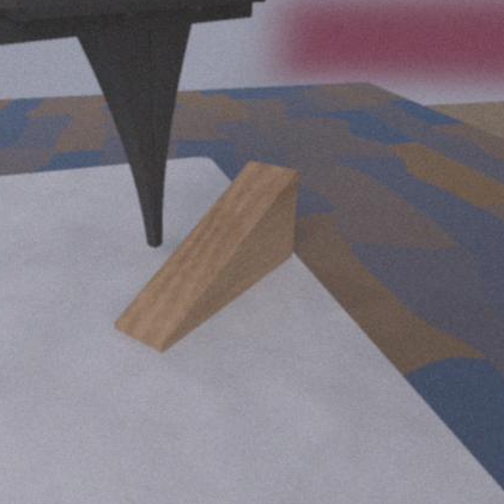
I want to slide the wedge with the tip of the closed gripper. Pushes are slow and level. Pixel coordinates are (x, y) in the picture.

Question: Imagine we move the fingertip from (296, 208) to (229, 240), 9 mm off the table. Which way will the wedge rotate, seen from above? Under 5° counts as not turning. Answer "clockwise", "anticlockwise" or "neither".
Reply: anticlockwise
